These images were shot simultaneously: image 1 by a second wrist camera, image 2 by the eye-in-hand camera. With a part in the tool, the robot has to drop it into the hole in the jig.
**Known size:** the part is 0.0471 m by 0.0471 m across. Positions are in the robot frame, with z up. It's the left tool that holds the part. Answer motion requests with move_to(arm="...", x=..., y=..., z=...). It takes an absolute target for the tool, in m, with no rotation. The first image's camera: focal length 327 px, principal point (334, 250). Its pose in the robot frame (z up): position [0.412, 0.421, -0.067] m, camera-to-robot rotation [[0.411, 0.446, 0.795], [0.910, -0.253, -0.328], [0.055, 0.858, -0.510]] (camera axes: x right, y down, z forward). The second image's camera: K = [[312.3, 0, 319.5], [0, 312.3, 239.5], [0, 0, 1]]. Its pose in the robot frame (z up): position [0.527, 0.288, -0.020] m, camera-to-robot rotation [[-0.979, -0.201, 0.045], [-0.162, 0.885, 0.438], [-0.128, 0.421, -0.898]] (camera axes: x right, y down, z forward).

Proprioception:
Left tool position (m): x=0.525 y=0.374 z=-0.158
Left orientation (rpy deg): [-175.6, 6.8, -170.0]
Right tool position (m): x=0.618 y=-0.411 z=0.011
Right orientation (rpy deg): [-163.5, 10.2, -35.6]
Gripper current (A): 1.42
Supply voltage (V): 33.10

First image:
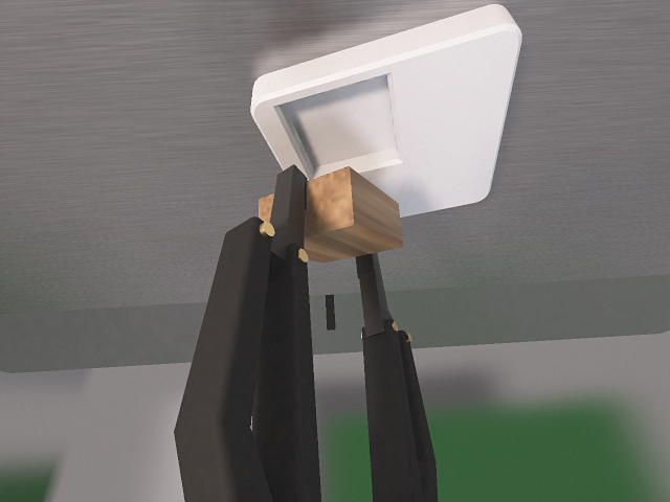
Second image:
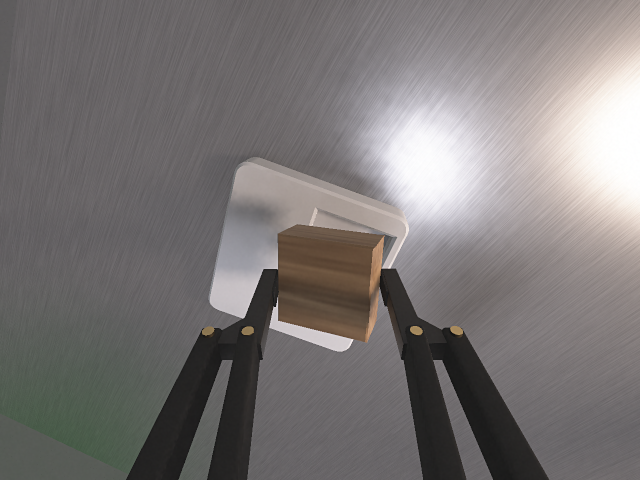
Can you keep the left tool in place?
move_to(arm="left", x=0.525, y=0.374, z=-0.158)

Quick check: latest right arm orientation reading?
[-163.5, 10.2, -35.6]

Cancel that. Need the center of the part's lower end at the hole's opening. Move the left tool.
move_to(arm="left", x=0.523, y=0.384, z=-0.193)
